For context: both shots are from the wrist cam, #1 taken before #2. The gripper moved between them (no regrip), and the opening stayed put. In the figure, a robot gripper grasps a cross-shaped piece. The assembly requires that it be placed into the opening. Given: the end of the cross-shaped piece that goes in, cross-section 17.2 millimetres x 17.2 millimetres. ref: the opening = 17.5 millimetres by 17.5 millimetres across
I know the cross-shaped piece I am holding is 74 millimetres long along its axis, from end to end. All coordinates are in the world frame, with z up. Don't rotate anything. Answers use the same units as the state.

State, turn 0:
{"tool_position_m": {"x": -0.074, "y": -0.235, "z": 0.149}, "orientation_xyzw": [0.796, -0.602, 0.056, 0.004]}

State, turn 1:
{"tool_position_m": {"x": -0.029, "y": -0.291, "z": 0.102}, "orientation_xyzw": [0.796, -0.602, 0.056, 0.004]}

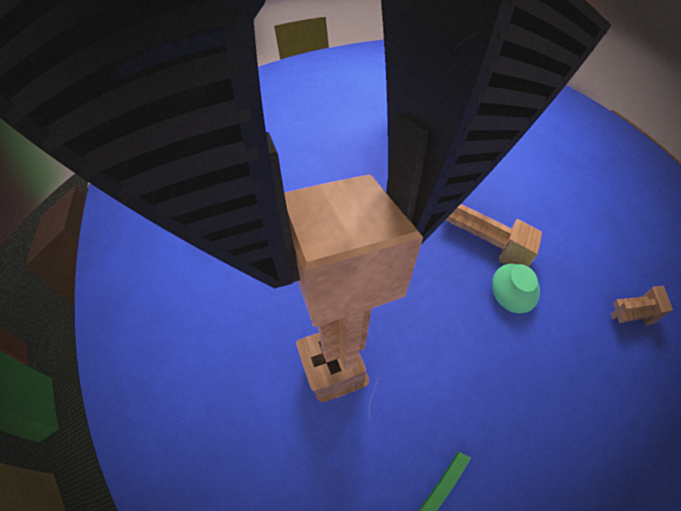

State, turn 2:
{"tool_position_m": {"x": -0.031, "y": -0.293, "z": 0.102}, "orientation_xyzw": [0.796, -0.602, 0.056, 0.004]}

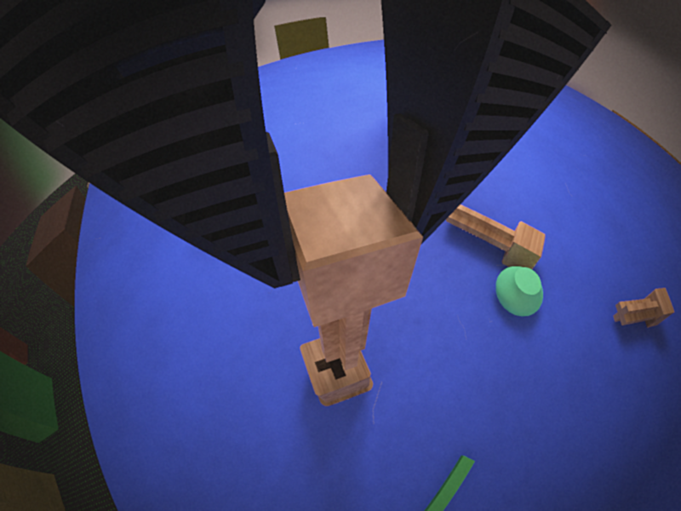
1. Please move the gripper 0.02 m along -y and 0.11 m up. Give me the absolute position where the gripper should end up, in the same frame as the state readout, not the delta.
{"x": -0.031, "y": -0.313, "z": 0.212}
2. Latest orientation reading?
[0.796, -0.602, 0.056, 0.004]
